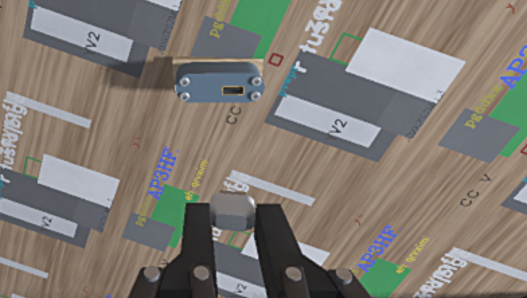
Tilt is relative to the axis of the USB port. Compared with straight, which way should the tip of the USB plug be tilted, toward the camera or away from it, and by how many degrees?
Toward the camera, 24°
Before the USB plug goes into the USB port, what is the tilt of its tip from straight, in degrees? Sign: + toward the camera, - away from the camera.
-24°
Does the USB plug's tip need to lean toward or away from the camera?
It needs to lean toward the camera.
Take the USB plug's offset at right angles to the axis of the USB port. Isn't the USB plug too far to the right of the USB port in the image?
No
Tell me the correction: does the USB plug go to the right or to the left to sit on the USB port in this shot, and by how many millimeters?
To the right, 11.4 millimeters
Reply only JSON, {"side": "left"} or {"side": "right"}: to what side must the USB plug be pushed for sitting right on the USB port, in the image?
{"side": "right"}
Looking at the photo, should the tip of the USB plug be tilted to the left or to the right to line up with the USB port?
To the left.
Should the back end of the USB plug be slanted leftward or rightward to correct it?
It should be slanted rightward.
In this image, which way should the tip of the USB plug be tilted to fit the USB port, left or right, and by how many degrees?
Left, 3 degrees
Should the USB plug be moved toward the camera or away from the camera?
toward the camera
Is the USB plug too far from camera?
Yes
